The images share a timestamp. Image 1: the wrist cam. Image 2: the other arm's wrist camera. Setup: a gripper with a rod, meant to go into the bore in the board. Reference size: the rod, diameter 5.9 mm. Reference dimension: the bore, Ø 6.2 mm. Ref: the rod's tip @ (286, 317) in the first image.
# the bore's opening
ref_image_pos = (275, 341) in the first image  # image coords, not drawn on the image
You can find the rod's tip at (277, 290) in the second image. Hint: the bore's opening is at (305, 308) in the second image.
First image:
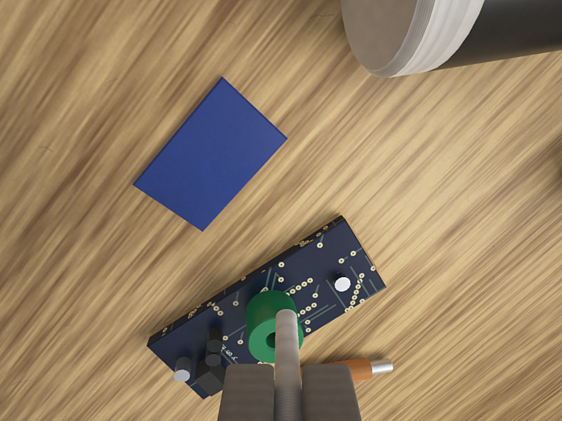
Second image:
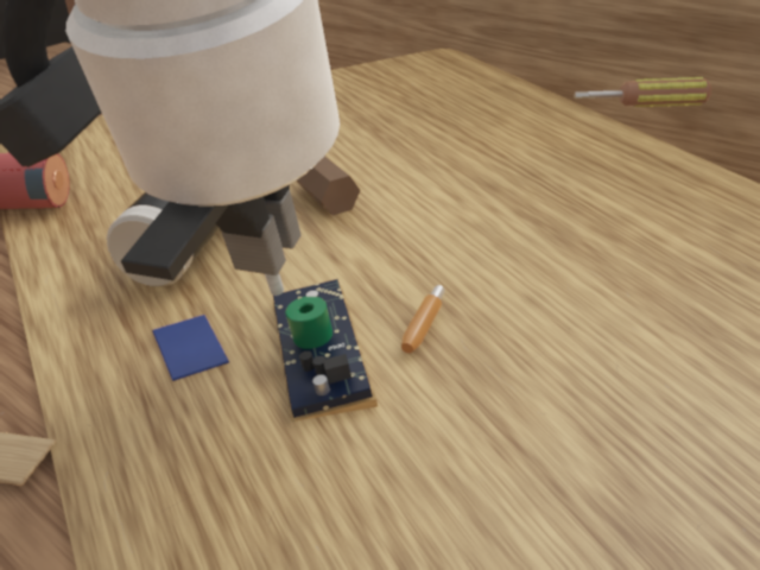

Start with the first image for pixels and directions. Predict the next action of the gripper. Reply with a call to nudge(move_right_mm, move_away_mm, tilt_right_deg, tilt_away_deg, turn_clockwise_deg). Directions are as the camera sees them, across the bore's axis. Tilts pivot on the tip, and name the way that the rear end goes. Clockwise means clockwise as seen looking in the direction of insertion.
nudge(-4.4, 12.7, 8, -3, 0)
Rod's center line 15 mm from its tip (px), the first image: (287, 361)
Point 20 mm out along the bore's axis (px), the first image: (285, 396)
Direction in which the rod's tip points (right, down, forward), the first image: [0.00, -0.41, 0.91]
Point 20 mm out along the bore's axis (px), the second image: (295, 269)
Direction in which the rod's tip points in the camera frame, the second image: [0.12, 0.70, 0.70]
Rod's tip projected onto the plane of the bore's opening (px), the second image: (280, 302)
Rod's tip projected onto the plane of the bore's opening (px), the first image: (283, 304)
